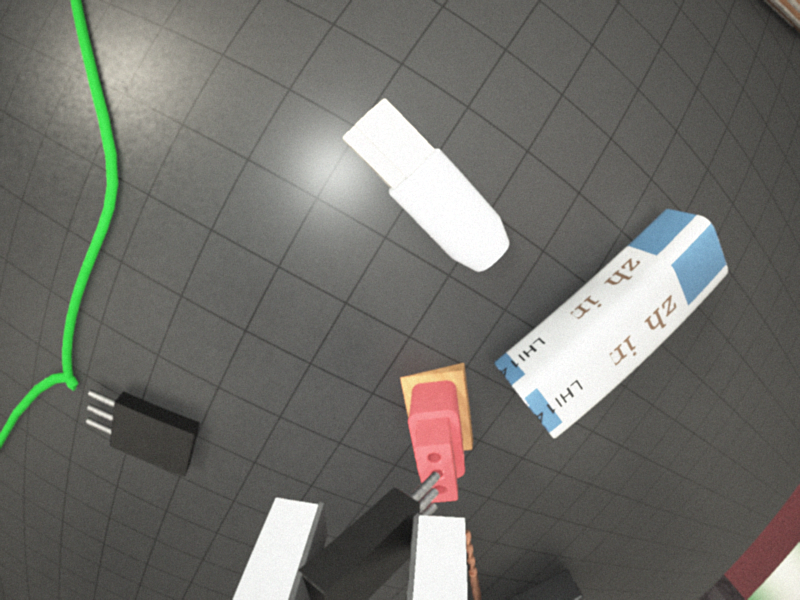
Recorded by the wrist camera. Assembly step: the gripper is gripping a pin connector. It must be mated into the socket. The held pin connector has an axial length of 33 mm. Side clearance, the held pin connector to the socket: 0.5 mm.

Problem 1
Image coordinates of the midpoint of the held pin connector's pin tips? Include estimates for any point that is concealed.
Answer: x=434, y=491

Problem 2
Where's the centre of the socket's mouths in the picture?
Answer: x=437, y=475

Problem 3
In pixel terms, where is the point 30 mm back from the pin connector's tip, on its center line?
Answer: x=330, y=591

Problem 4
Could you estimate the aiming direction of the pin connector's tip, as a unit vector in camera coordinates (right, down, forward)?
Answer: [0.63, -0.35, 0.70]

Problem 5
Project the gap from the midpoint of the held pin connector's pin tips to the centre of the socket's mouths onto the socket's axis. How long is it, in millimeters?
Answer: 9.0 mm

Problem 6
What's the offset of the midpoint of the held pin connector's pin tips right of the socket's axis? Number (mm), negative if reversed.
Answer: -0.4

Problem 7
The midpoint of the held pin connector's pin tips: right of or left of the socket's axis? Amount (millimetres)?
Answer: left, 0.4 mm

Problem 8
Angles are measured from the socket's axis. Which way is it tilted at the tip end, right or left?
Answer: right

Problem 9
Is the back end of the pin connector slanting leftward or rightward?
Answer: It slants leftward.

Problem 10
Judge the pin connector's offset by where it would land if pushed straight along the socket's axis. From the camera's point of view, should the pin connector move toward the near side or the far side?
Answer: Toward the far side.

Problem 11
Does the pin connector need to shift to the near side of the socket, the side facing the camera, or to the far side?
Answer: far

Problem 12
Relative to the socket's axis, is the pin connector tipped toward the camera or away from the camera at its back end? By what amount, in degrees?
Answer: away, 4°

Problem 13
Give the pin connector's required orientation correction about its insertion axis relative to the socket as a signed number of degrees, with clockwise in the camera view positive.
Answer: -12°

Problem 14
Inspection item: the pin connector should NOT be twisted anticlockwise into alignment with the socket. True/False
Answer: False
